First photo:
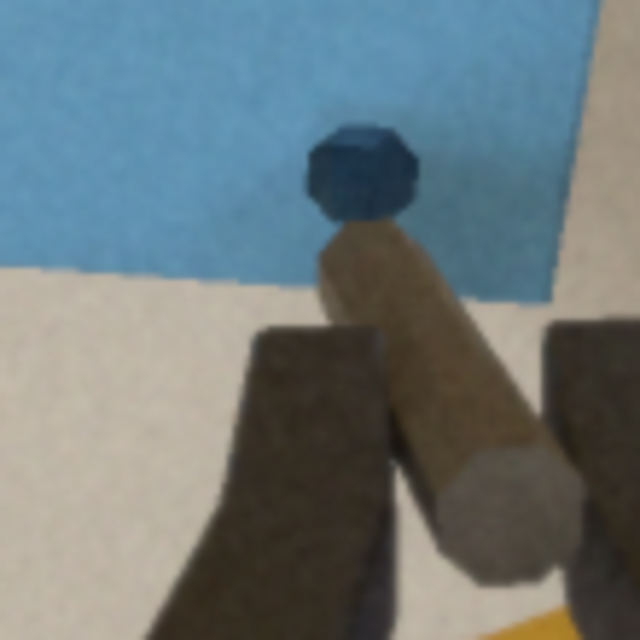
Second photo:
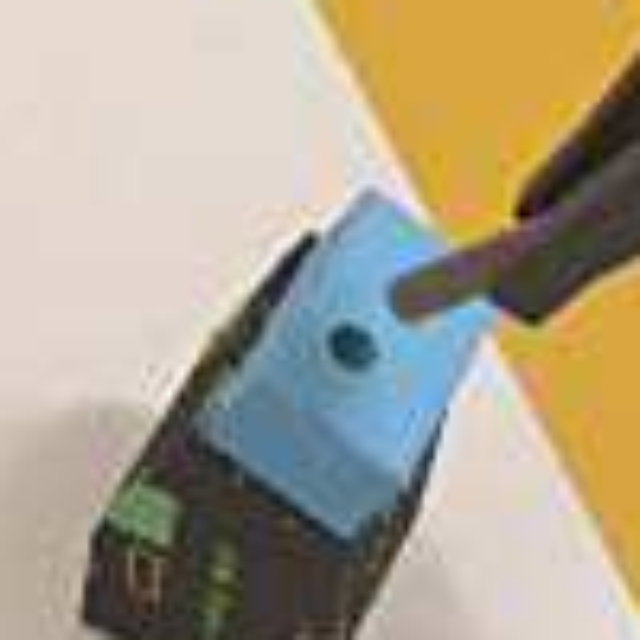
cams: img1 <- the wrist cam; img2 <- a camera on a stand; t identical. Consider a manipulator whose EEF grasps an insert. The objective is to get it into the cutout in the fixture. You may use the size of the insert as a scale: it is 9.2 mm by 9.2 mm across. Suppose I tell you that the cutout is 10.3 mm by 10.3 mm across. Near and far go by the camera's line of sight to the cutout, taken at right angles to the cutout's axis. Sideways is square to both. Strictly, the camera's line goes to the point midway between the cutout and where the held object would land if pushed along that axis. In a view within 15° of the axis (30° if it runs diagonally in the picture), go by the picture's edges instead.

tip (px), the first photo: [370, 273]
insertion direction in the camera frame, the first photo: [-0.04, -0.56, 0.83]
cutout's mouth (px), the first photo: [362, 176]

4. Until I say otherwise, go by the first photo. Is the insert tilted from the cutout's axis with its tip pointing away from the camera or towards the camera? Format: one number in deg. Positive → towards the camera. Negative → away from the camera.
-13

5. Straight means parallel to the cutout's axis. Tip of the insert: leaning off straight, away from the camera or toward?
Away
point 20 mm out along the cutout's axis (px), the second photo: [403, 297]
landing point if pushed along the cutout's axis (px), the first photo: [362, 169]
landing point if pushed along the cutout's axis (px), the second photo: [355, 349]

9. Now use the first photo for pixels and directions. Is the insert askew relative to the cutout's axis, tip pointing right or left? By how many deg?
left, 8°

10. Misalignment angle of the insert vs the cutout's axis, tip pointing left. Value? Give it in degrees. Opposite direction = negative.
8
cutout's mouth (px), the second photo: [352, 346]

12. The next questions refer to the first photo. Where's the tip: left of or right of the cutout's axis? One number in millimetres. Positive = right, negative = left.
0.1
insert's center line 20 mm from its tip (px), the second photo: [474, 271]
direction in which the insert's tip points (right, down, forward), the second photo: [-0.57, 0.21, 0.79]
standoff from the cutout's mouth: 19.8 mm
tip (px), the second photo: [406, 299]
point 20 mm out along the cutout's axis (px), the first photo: [369, 282]
